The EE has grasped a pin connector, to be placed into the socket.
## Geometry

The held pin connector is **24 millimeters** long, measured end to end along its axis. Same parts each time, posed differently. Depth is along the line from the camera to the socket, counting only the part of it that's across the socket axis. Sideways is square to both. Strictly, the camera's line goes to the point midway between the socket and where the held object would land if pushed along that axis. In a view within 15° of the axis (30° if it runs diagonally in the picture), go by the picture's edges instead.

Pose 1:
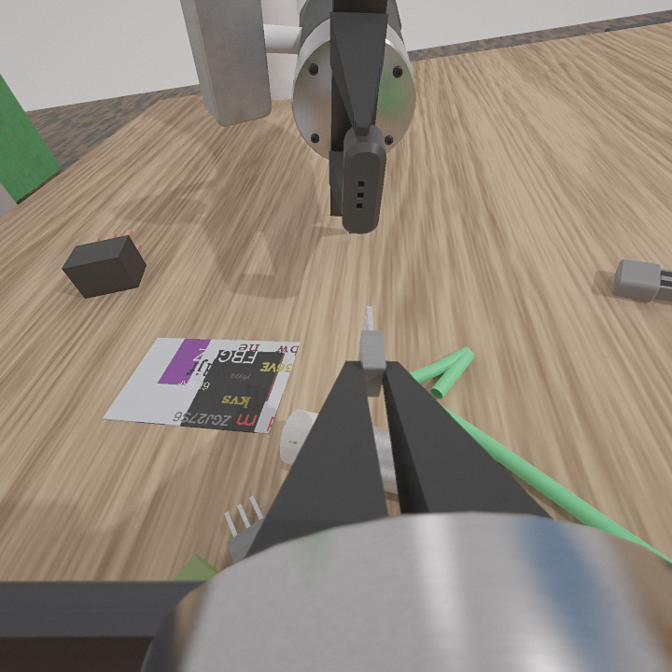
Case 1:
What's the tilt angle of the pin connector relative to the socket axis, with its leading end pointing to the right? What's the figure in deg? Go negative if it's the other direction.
0

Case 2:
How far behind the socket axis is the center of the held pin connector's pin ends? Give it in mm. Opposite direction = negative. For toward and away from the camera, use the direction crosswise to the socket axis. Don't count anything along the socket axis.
0

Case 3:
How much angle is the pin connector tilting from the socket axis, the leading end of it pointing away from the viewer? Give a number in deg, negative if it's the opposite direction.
0

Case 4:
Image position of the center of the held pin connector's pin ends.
(367, 318)

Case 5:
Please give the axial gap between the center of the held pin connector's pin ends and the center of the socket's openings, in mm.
64 mm

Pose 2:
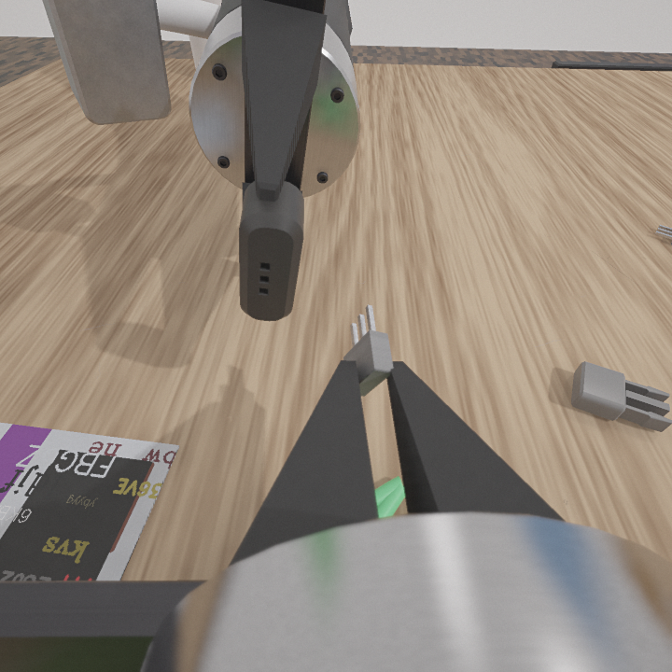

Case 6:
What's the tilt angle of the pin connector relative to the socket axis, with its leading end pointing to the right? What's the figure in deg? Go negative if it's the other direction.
-2

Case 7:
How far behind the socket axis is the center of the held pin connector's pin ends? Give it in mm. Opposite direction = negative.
15

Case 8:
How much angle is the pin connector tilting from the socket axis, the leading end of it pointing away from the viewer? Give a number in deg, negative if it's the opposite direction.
-2

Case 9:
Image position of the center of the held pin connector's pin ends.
(360, 315)

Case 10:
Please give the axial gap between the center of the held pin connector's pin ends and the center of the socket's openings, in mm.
1 mm

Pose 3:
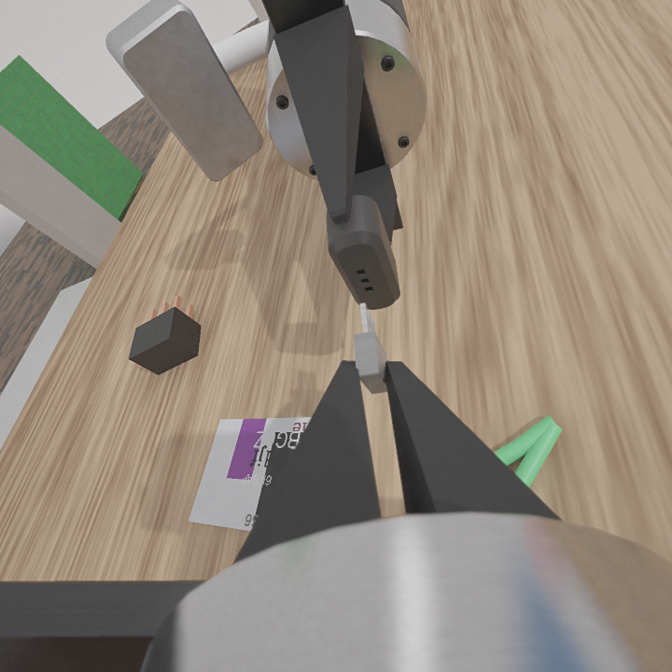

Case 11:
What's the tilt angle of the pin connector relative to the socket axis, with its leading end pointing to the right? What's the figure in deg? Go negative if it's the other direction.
0

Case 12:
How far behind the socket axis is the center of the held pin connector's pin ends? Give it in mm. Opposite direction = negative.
0

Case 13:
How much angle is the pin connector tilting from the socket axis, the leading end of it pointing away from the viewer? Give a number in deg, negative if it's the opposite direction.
0

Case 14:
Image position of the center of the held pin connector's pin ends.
(367, 312)

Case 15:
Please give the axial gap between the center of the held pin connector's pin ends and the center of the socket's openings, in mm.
12 mm

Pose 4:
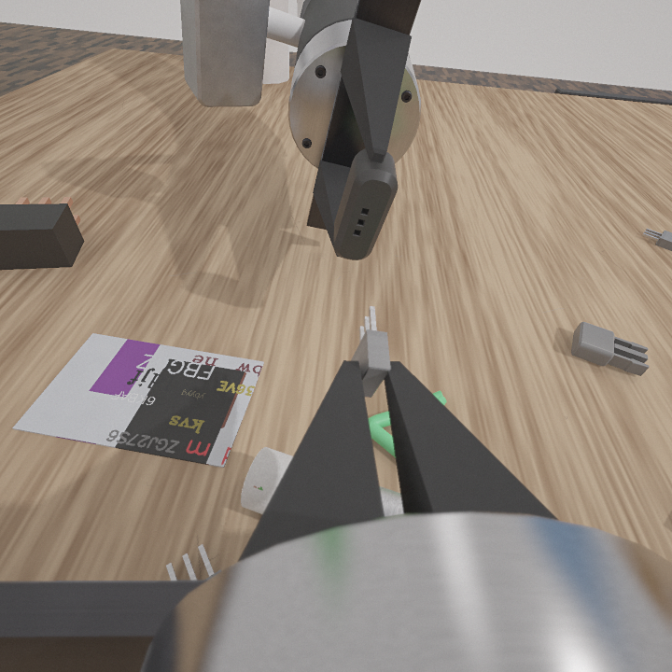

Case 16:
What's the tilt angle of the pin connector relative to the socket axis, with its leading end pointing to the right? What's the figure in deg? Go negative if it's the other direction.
0

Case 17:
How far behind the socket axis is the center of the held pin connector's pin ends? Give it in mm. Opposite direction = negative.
0

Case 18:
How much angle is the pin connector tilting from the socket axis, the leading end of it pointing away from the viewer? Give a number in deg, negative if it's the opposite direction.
0

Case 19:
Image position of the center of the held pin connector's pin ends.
(366, 318)

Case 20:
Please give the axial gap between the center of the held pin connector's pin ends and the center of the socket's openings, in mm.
46 mm

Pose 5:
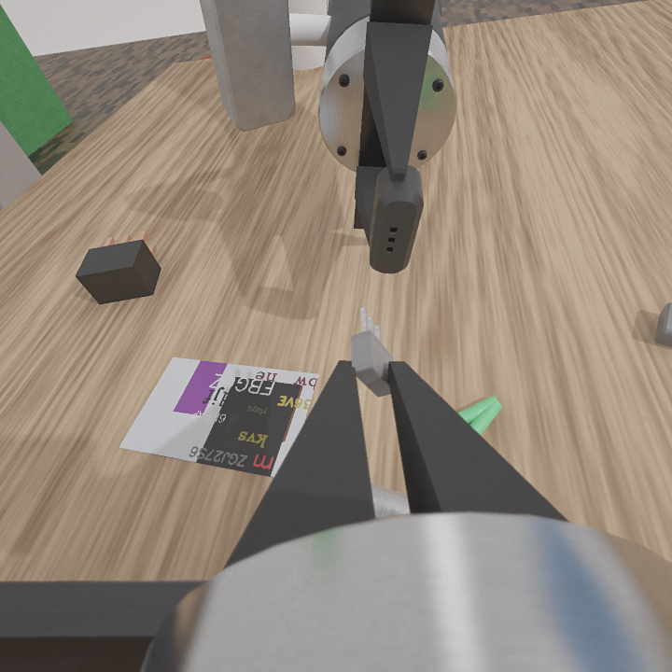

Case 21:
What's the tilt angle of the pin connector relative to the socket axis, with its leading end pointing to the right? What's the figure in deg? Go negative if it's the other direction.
-3

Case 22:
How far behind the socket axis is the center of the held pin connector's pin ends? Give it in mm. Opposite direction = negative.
-7

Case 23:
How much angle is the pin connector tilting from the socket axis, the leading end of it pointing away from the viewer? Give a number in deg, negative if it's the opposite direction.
5

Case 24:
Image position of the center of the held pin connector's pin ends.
(370, 318)

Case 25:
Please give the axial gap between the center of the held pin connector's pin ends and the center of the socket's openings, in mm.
39 mm

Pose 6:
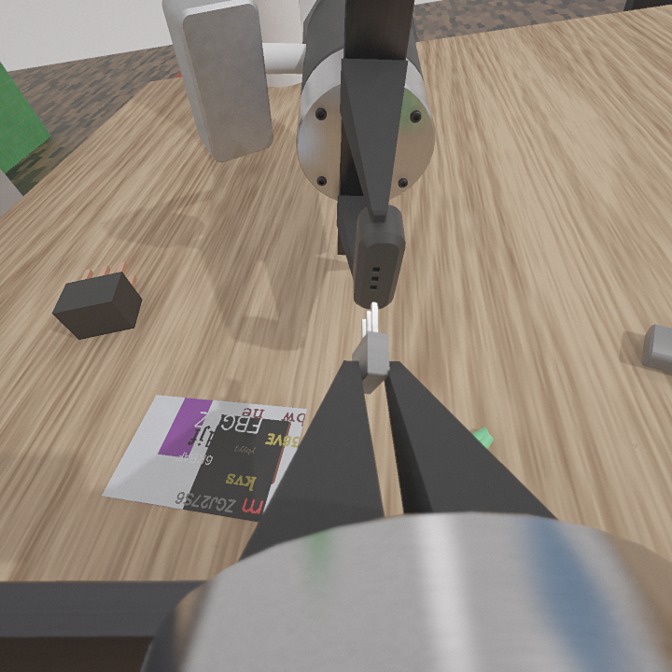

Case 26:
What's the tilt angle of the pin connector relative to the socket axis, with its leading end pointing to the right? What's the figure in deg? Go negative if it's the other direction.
2

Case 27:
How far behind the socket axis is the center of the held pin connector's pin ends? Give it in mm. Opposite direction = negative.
-14

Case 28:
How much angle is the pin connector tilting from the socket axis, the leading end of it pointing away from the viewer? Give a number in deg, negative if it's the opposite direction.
-5

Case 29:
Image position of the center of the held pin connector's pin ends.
(368, 312)

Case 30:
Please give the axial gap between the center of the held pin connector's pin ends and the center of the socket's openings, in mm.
25 mm

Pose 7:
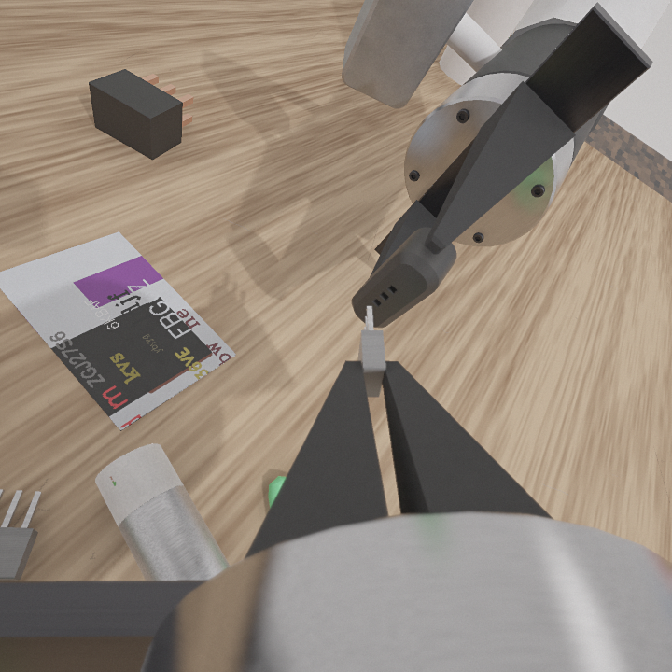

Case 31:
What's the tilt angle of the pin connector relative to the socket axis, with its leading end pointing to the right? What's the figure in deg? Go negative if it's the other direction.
-31

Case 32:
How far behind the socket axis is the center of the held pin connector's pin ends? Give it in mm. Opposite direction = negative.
0

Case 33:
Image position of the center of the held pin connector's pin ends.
(367, 318)

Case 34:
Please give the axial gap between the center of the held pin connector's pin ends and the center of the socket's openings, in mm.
11 mm
